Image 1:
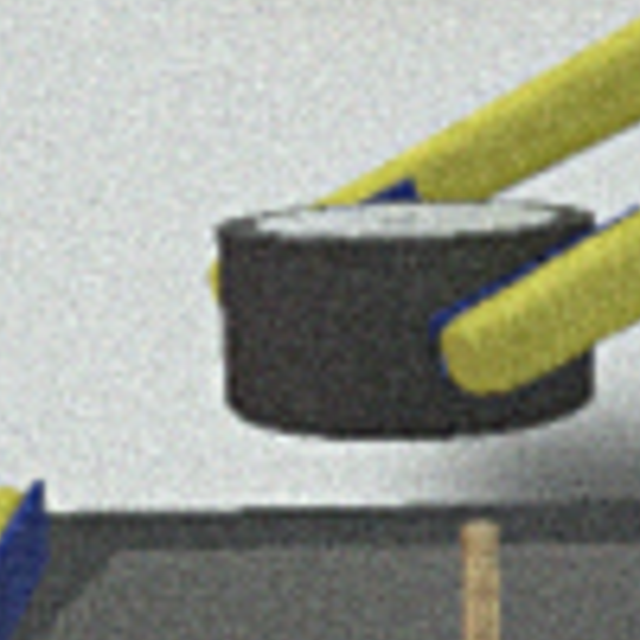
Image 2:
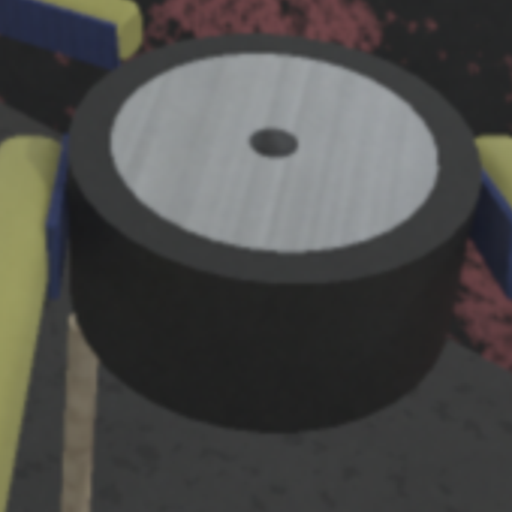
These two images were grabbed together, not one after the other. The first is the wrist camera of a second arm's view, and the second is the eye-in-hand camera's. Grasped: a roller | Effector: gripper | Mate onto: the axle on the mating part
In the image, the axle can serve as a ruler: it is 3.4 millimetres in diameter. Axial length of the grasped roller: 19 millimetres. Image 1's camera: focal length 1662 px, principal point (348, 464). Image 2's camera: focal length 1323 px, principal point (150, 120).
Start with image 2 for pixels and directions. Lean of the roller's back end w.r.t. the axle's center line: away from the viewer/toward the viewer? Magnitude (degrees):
1° away
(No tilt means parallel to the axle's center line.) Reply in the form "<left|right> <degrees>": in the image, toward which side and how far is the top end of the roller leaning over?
left 2
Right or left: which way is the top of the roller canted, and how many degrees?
Left, 2 degrees
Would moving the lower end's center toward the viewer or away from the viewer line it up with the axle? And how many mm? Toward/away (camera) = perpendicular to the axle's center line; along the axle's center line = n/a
3 mm away
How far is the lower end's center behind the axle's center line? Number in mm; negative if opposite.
-3
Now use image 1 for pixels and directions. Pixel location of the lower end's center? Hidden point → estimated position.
(409, 401)
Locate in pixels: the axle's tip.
(479, 525)
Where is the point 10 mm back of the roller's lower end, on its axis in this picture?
(406, 308)
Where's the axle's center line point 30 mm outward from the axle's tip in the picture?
(471, 212)
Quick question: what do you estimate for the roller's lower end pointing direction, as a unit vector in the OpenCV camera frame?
[0.04, 0.97, 0.24]
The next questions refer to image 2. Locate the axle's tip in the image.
(84, 319)
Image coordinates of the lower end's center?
(258, 292)
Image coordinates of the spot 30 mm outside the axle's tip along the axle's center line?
(94, 99)
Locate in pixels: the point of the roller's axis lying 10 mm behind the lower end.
(266, 218)
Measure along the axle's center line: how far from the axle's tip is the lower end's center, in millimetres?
9 mm
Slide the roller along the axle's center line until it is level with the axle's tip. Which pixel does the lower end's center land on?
(248, 355)
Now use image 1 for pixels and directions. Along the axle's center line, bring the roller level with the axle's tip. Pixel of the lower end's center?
(412, 489)
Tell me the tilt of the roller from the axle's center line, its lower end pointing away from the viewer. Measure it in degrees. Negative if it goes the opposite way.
+2
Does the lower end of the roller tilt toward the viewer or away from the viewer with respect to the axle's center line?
away
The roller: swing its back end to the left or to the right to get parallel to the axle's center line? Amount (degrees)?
0°
